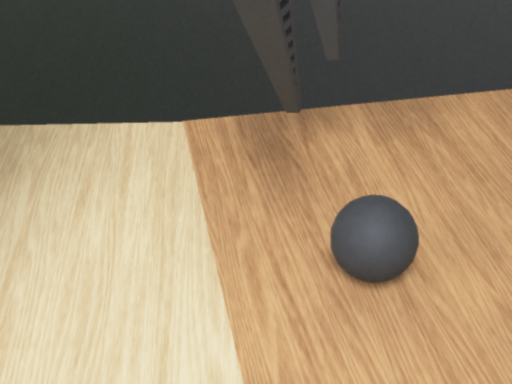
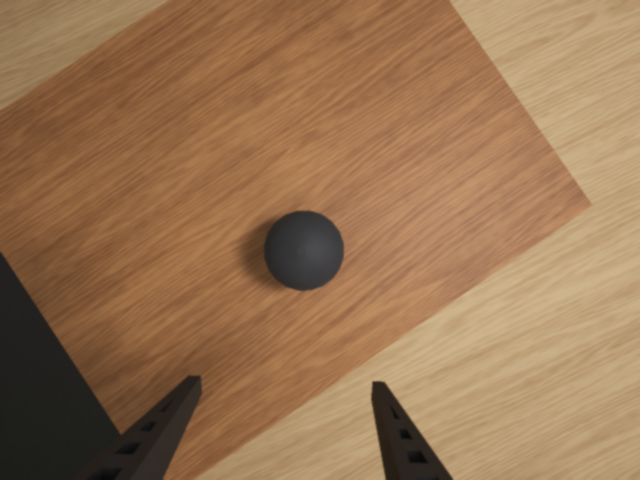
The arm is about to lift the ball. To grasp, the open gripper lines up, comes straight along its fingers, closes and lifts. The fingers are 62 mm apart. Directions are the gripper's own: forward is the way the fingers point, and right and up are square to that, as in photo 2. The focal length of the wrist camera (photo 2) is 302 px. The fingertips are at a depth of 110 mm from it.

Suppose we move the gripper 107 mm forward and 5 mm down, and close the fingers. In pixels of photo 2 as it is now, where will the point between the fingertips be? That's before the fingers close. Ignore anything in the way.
(303, 287)

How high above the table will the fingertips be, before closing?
26 mm

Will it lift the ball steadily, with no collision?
No

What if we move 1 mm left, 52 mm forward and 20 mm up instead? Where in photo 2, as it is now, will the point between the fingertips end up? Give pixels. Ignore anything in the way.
(296, 281)

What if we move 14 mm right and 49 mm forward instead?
(323, 322)

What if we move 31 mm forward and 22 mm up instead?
(294, 296)

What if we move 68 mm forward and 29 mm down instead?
(298, 348)
